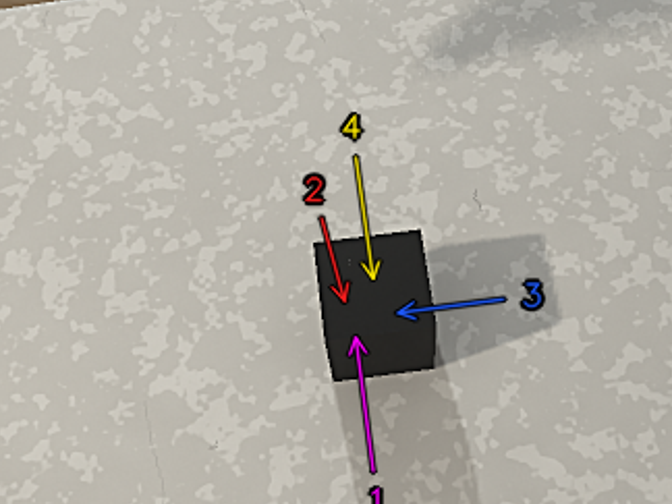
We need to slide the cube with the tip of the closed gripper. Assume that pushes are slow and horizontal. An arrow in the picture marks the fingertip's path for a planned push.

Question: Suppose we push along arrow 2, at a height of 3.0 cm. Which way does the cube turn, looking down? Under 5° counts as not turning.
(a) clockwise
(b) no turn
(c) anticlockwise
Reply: c
